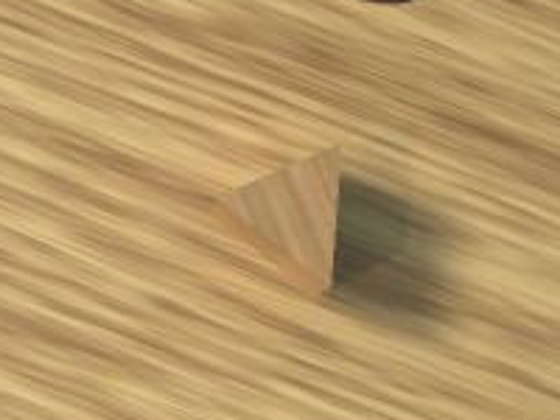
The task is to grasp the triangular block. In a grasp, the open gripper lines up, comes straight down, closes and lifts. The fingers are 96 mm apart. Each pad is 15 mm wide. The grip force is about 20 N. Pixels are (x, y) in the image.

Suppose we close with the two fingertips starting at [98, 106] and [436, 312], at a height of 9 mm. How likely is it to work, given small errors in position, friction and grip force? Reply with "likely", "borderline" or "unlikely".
borderline
